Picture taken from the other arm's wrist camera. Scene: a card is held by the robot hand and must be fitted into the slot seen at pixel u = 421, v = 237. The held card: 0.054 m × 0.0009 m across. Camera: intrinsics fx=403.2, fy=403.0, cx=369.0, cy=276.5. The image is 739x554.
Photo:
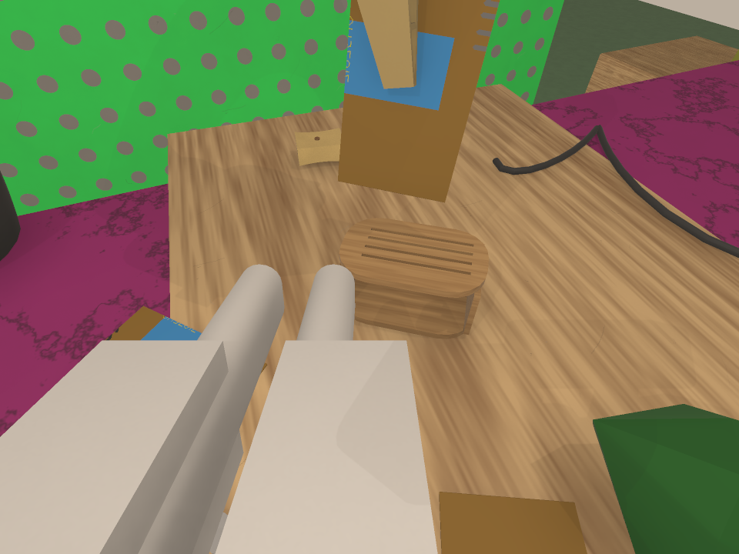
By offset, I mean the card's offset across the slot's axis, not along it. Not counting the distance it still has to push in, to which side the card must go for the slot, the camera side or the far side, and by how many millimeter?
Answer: To the camera side, 2.8 mm.

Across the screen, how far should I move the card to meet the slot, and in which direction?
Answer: 17.6 mm to the right

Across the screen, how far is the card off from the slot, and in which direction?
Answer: 17.6 mm to the left

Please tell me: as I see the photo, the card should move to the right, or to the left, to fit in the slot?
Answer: To the right

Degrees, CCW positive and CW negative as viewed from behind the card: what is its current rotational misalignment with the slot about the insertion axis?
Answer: 2°

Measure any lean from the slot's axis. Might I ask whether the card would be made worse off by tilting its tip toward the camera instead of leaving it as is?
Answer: Yes

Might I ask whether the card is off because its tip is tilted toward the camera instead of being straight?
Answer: Yes

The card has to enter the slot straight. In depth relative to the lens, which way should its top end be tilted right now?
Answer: Toward the lens

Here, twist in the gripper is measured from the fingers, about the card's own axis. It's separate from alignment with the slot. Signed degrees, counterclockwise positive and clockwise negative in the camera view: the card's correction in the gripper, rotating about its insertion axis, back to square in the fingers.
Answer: -10°

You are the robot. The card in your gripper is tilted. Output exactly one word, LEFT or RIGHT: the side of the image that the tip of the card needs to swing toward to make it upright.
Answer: RIGHT

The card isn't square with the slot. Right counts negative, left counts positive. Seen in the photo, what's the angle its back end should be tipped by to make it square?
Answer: 6°

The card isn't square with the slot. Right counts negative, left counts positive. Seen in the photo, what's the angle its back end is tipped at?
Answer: -6°
